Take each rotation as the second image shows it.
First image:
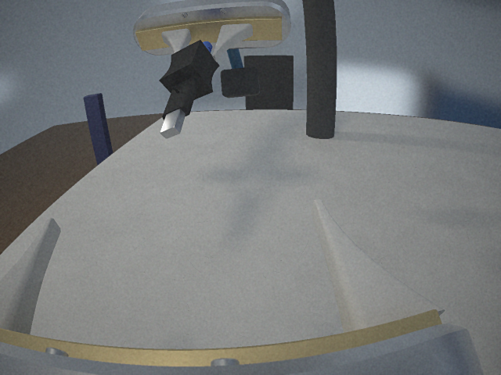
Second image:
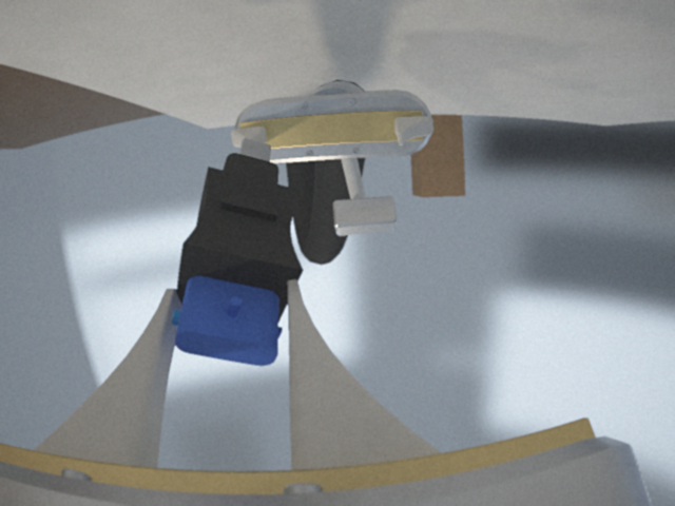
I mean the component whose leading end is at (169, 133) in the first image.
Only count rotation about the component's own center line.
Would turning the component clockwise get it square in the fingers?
no
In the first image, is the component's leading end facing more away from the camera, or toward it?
toward
